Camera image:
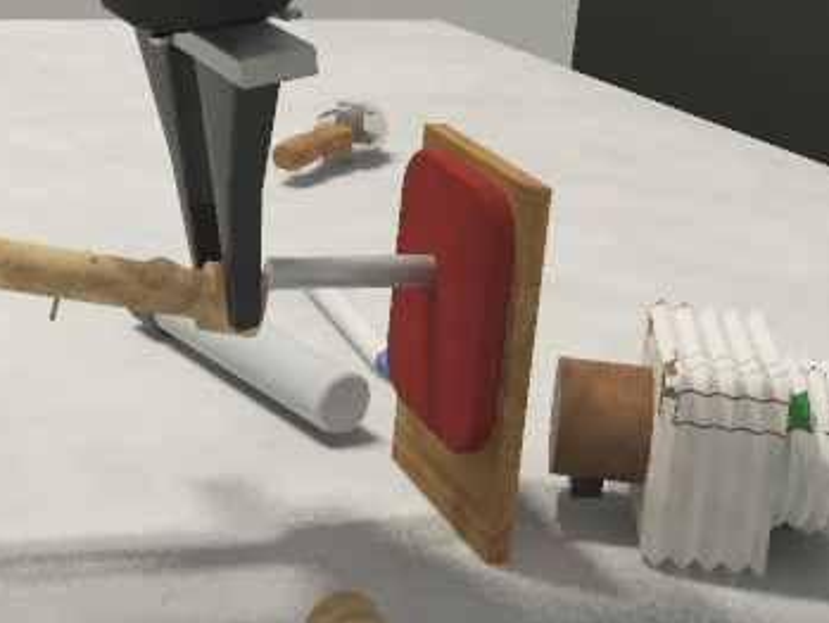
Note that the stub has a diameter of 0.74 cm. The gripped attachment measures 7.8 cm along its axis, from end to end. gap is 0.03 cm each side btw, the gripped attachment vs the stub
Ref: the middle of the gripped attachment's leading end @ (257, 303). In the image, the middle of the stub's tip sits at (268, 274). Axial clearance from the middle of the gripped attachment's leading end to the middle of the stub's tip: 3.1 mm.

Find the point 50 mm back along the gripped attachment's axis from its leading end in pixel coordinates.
(33, 268)
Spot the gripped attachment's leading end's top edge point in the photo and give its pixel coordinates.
(262, 269)
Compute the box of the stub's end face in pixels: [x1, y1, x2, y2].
[263, 257, 273, 290]
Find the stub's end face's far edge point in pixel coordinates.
(263, 274)
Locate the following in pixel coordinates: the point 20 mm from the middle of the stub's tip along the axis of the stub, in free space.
(181, 276)
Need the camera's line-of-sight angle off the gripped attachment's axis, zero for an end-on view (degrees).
73.4°
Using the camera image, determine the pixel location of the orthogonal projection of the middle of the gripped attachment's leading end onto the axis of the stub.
(255, 274)
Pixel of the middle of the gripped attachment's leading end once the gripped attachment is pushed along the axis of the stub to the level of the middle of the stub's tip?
(270, 303)
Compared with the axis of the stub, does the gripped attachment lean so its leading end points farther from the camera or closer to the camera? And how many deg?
closer, 1.0°
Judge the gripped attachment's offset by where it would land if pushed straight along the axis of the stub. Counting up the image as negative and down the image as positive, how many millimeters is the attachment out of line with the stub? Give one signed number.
+6.4 mm
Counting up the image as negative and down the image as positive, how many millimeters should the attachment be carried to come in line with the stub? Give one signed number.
-6.4 mm
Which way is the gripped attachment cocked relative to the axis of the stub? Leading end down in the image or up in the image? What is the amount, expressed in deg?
down, 10.1°
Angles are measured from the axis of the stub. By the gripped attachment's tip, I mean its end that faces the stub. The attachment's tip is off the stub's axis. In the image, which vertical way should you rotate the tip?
Up
